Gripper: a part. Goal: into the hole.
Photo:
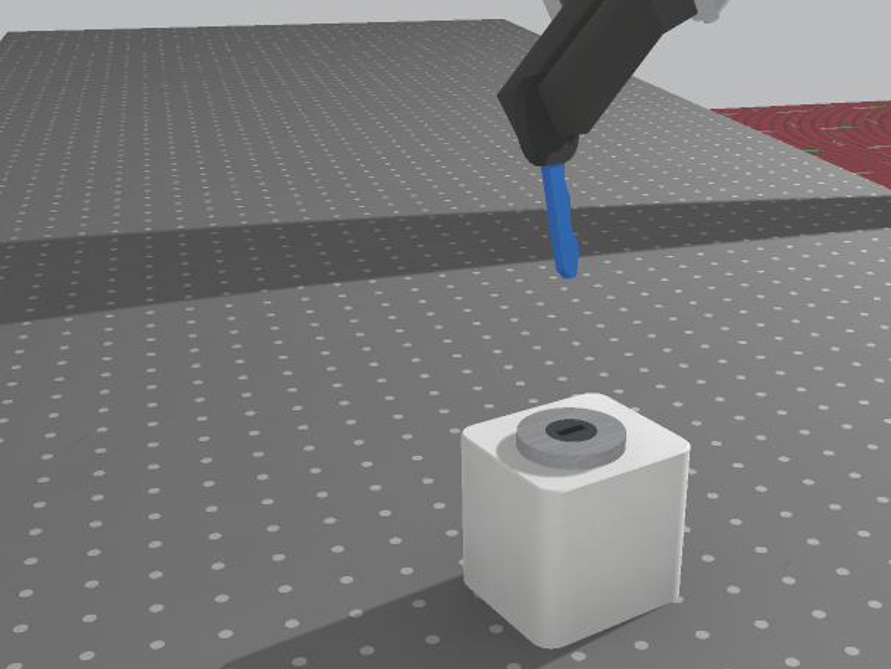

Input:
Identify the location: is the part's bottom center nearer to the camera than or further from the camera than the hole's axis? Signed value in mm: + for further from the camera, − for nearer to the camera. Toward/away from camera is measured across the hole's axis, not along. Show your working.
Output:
Bottom at (569, 277), hole at (571, 430)
Gap along the axis ≈ 38.5 mm
Pushed straight in, it lands at (566, 409)
Its miss has a component of 20.6 px further from the camera
Scale that way ≈ 1.55 px/mm
Offset = 20.6 / 1.55 = 13.3 mm
Final answer: 13.3
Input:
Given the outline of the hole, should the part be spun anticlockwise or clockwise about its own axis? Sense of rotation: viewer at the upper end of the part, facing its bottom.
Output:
clockwise
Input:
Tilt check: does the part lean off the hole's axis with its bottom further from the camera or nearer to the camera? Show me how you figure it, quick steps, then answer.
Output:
If it were straight, the part would be seen about 72° from end-on
It's seen about 81° from end-on
Its upper end leans 81 - 72 = 9° further from the camera, so its bottom points nearer to the camera
Final answer: nearer
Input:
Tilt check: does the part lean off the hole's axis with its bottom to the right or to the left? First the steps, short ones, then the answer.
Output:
Bottom at (569, 277)
50 mm back along its center line: (542, 83)
If it were straight, that would be at (574, 83)
The difference has a component of 33.2 px to the left
At about 4.0 px/mm, that's 33.2 / 4.0 = 8.3 mm
Its upper end leans asin(8.3 / 50) = 10° that way, so its bottom points to the right
Final answer: right
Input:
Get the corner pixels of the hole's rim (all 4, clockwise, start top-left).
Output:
(555, 432), (580, 424), (587, 428), (561, 436)
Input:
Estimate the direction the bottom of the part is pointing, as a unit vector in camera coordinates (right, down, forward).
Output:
[0.15, 0.95, 0.27]
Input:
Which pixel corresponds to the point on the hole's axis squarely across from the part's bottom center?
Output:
(575, 294)
